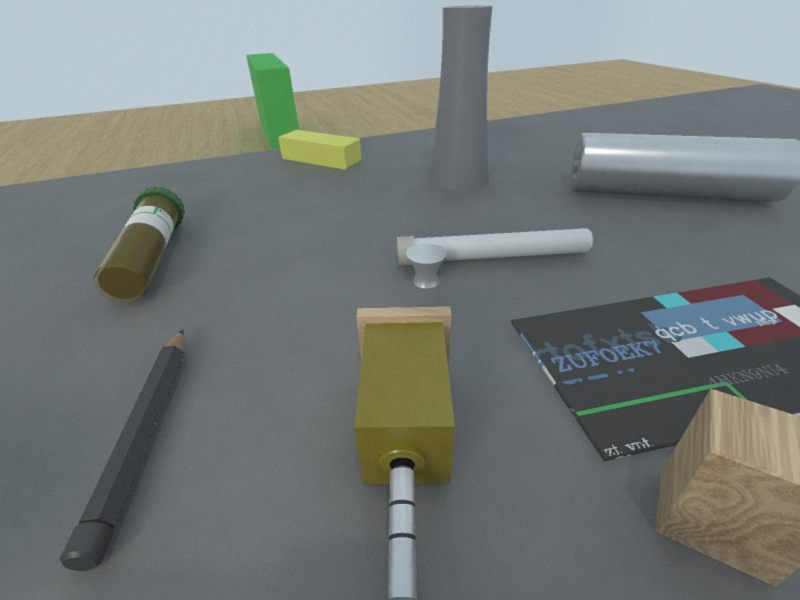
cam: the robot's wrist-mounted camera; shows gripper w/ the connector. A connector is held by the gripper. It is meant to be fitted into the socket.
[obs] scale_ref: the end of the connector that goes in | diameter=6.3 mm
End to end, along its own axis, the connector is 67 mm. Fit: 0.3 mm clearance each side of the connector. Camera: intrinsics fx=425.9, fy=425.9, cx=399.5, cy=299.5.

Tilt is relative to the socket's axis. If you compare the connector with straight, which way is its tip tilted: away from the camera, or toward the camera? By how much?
Toward the camera, 8 degrees
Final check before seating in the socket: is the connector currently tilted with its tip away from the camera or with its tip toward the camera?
It is tilted with its tip 8° toward the camera.
